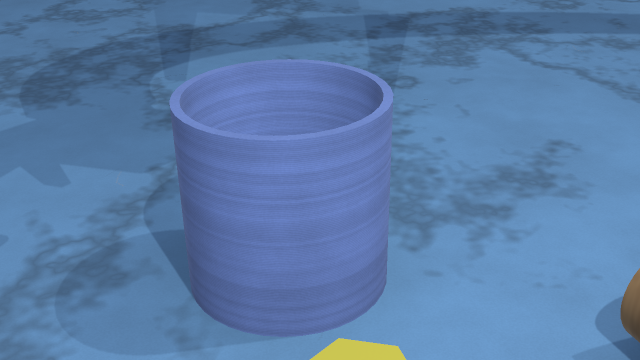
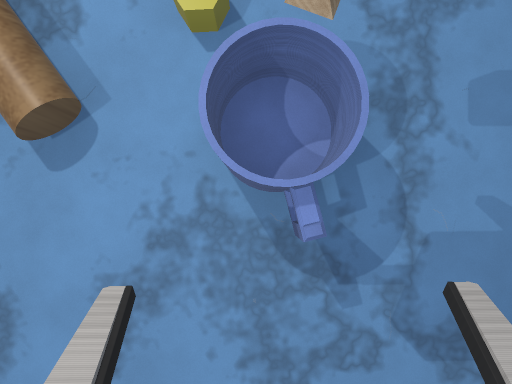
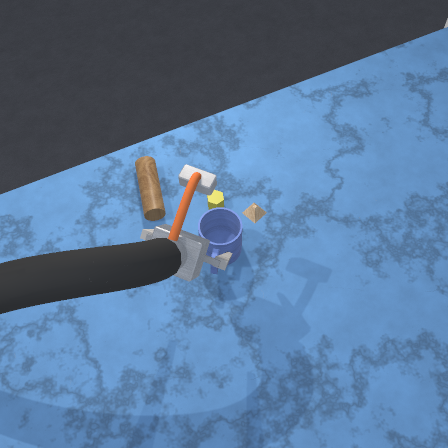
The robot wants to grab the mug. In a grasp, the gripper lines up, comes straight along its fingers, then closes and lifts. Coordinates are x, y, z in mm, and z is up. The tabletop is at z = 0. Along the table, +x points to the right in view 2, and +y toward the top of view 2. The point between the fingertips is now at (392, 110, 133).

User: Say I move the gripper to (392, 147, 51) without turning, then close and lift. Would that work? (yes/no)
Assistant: yes
